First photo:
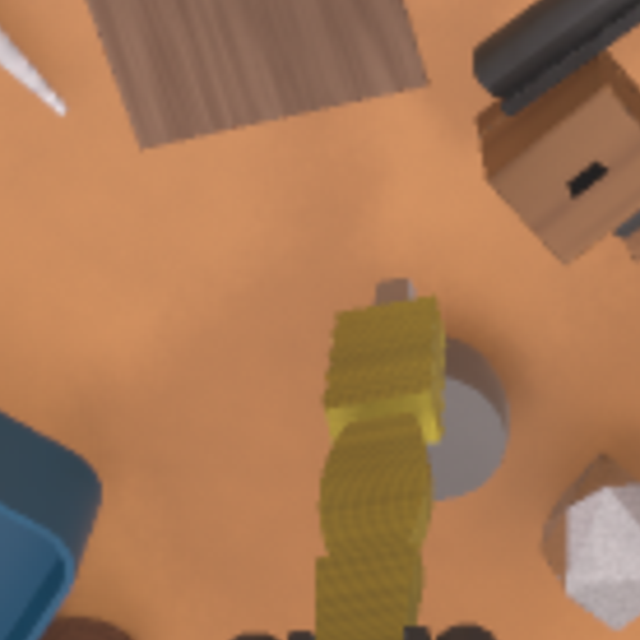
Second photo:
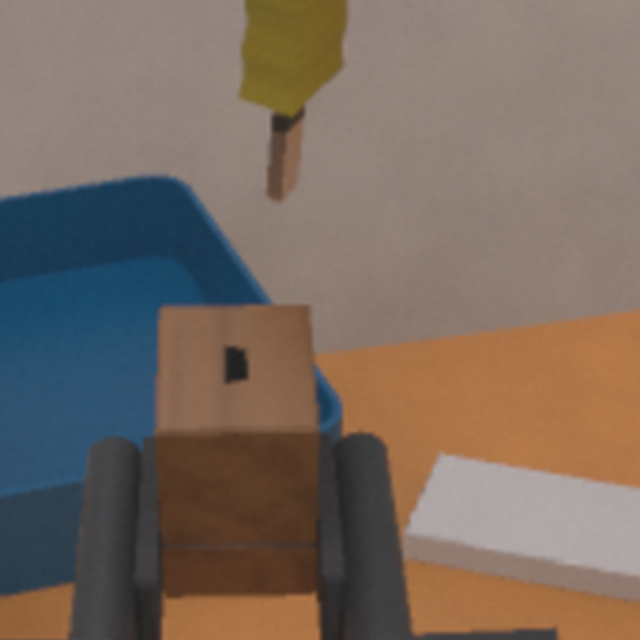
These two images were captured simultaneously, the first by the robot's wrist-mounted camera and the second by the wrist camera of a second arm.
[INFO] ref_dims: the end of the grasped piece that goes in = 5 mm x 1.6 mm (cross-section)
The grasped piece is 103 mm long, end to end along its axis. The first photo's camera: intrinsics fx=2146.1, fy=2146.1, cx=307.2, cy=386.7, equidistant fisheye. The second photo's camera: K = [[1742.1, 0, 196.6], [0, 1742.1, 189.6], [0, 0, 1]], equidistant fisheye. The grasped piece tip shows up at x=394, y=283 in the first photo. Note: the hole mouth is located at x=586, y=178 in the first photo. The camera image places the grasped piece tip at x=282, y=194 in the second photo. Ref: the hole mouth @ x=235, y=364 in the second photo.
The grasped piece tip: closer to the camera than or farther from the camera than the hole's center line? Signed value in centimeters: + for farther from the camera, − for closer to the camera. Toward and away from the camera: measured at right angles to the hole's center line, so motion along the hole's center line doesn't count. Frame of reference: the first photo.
0.88
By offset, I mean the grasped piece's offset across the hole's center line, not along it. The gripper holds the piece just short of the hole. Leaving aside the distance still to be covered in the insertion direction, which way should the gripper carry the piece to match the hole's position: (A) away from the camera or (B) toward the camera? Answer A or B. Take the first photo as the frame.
B
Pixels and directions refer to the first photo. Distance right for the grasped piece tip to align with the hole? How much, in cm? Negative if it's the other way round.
2.50
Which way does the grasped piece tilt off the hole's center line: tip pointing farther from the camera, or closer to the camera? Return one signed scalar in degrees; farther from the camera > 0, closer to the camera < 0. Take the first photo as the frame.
3
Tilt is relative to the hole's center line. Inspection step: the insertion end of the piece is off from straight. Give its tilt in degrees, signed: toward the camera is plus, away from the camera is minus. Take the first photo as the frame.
-3°
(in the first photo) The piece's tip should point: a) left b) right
a
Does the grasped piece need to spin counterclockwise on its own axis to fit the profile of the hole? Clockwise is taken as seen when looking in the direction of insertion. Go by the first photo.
yes
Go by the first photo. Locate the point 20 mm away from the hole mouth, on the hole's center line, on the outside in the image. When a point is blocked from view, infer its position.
x=605, y=244
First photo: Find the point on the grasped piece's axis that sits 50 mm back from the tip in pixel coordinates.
x=378, y=467
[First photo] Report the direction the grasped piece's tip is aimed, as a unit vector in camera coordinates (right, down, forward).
[0.07, -0.41, 0.91]
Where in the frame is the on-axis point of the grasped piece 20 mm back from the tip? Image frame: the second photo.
x=295, y=32
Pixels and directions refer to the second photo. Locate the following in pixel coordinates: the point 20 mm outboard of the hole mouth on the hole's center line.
x=232, y=195
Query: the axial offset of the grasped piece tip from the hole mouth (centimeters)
0.17 cm
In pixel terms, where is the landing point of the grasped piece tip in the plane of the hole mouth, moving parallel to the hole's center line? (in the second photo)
x=282, y=207
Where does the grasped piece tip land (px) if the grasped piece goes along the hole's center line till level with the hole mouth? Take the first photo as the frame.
x=393, y=277
